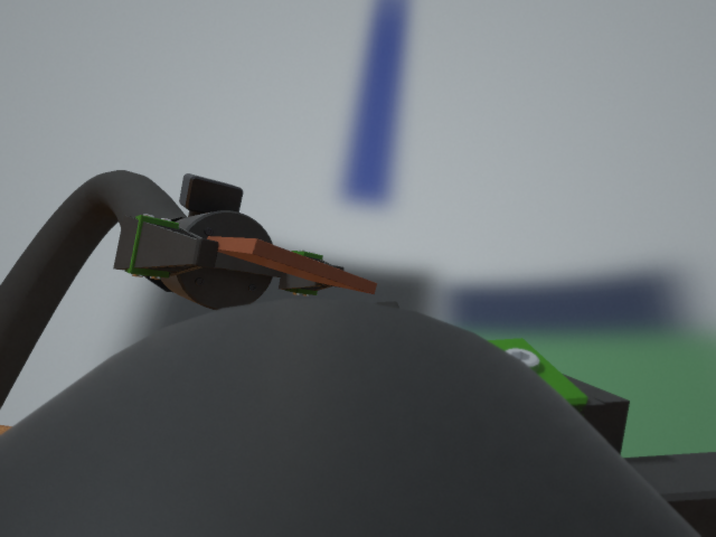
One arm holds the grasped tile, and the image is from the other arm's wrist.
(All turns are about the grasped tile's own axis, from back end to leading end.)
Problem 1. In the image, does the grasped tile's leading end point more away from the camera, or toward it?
toward
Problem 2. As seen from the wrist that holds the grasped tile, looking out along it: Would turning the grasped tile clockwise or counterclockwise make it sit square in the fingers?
clockwise
